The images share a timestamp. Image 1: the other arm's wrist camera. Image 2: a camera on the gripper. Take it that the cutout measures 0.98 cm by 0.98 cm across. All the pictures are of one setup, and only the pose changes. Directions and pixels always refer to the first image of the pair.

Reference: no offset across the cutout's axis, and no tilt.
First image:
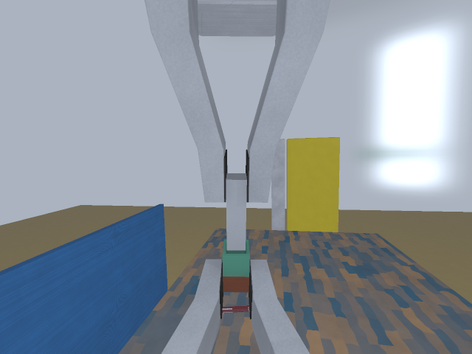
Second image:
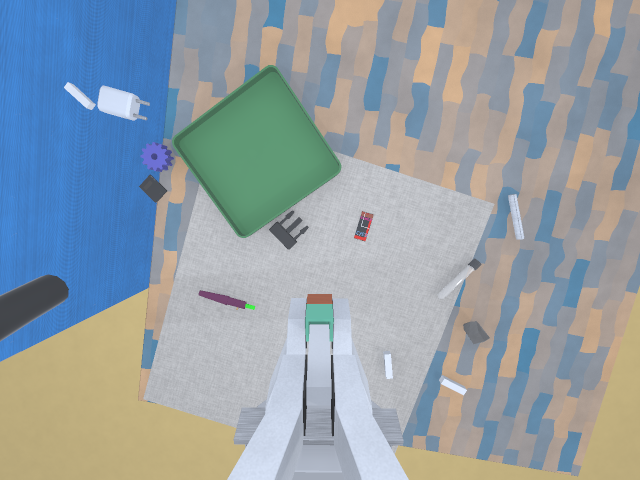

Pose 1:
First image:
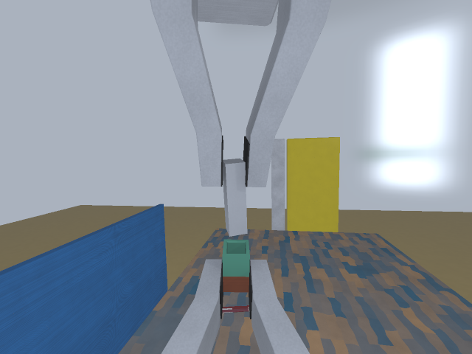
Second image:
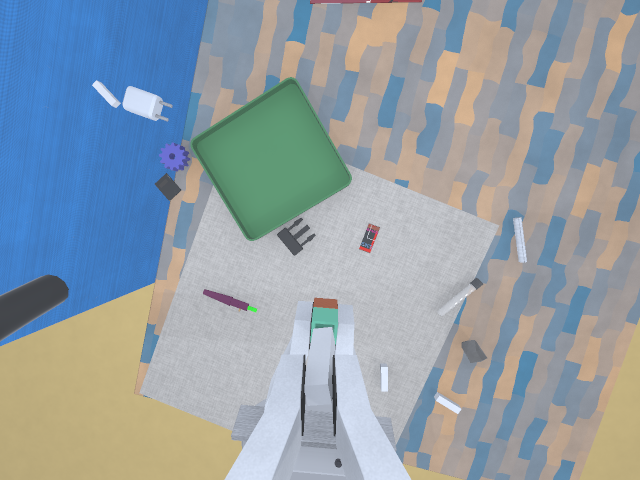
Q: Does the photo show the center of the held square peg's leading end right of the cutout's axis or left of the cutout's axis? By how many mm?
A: 0.0 mm

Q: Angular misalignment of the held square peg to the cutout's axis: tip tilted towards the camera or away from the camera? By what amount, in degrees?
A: towards, 2.1°

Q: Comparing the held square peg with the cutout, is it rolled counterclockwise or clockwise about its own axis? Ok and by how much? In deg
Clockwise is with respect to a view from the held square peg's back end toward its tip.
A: counterclockwise, 14.1°

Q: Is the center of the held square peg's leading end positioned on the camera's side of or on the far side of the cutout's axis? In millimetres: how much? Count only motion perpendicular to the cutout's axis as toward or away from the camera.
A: far side, 3.8 mm

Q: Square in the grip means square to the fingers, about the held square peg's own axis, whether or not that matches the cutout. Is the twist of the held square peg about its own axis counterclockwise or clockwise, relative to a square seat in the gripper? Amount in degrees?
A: counterclockwise, 10.3°

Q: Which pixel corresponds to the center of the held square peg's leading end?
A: (236,230)

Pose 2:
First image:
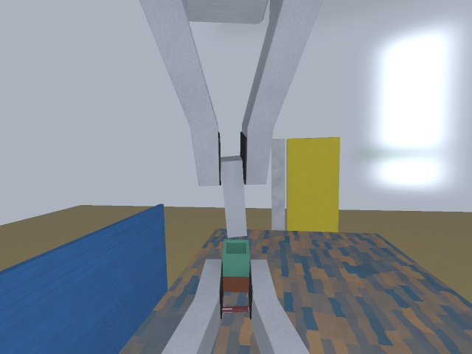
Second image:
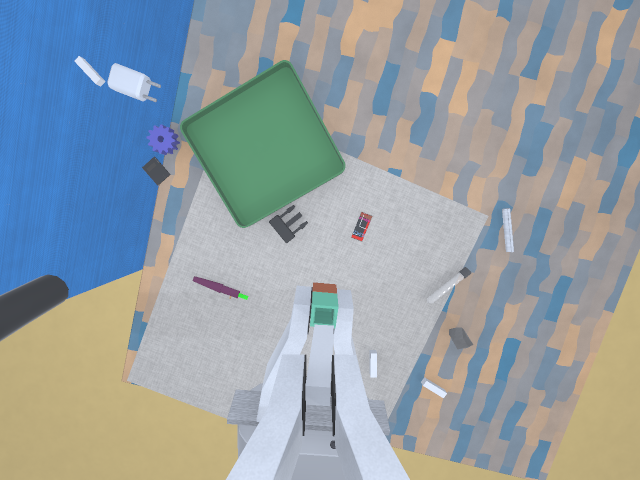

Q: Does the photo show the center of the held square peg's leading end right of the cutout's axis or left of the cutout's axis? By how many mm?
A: right, 0.1 mm

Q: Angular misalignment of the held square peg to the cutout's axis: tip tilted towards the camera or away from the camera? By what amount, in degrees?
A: towards, 0.2°

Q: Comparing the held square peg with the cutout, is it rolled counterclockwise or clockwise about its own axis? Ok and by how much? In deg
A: counterclockwise, 5.2°

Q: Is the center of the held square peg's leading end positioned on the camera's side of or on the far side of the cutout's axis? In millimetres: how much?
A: camera's side, 2.0 mm

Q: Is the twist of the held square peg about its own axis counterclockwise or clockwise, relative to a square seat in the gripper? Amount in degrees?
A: 0.0°

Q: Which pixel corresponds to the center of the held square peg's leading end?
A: (236,231)
